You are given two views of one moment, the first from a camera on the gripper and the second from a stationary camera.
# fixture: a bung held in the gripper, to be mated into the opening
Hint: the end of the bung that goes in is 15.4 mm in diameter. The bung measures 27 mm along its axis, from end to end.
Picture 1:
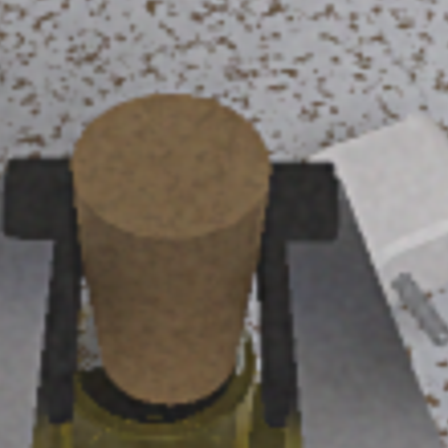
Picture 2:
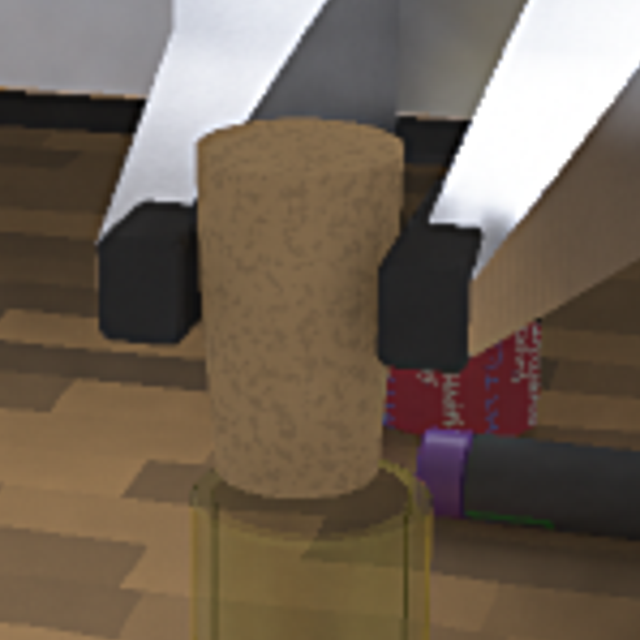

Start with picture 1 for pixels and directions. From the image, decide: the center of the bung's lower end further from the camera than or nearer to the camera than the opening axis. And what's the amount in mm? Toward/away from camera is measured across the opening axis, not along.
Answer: 0.4 mm nearer

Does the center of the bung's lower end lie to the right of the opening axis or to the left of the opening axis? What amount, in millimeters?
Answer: 1.3 mm right

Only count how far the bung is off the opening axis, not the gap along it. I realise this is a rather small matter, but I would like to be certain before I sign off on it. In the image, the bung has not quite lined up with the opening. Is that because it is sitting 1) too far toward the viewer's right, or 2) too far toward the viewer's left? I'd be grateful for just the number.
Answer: 1

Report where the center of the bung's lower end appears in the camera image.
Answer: [168, 347]

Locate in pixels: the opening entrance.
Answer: [155, 355]

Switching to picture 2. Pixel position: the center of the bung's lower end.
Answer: [296, 465]

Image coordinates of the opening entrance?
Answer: [310, 493]

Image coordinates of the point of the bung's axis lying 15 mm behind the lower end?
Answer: [298, 291]

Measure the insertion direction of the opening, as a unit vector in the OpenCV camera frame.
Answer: [0.01, 0.95, 0.30]

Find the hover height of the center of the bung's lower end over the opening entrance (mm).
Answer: 2.1

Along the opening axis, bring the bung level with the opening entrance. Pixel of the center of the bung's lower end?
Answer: [296, 489]

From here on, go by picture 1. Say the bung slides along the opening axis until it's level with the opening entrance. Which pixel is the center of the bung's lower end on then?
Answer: [168, 359]
